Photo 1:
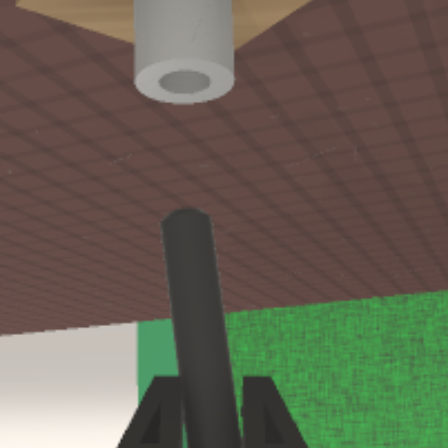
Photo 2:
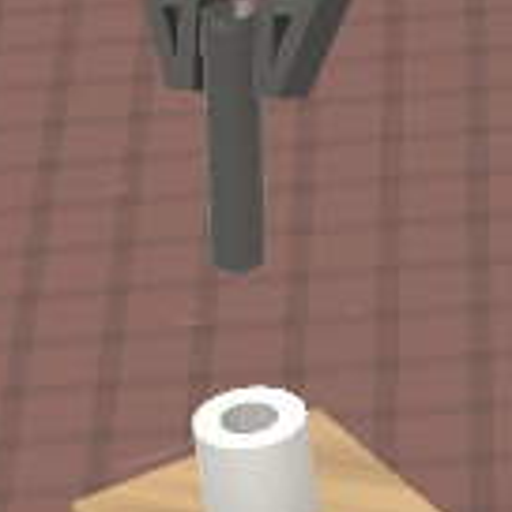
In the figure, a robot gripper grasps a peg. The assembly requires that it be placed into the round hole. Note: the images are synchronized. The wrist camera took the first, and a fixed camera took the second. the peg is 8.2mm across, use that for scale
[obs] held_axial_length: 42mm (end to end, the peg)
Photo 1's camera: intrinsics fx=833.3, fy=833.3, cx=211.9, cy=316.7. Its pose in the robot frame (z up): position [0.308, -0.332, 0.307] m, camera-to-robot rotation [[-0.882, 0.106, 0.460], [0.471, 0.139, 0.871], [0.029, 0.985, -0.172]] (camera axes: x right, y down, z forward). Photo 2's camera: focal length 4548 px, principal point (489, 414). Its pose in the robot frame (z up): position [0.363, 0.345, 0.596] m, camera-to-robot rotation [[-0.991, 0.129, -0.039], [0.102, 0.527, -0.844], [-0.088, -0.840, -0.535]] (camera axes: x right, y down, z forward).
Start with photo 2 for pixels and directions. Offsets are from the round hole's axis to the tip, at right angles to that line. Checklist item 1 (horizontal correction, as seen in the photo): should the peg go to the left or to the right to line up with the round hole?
Left
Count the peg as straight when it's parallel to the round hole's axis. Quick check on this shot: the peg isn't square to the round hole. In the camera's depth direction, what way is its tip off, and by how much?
Away from the camera, 3°
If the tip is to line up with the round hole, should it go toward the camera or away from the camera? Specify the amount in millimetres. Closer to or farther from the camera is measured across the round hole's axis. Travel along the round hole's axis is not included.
Toward, 4 mm
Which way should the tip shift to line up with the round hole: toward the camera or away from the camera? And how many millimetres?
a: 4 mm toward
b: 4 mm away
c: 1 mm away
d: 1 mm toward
a
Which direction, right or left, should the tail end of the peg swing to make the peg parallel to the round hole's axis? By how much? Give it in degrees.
Left, 5 degrees
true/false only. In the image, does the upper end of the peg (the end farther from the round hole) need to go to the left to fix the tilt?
true
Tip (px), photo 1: (184, 213)
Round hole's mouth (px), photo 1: (184, 82)
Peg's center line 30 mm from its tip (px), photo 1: (209, 402)
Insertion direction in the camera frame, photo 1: [-0.03, -0.98, 0.17]
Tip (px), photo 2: (238, 263)
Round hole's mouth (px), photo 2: (249, 417)
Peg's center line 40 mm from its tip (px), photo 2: (230, 22)
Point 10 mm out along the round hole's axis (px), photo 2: (241, 360)
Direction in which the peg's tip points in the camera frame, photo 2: [-0.01, 0.82, 0.57]
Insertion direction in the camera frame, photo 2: [0.09, 0.84, 0.54]
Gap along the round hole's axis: 24 mm
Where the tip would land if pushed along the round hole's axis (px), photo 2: (257, 403)
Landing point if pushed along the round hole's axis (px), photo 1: (181, 71)
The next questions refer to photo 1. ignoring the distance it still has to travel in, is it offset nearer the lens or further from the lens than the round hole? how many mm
nearer the lens, 4 mm
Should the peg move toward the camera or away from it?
away
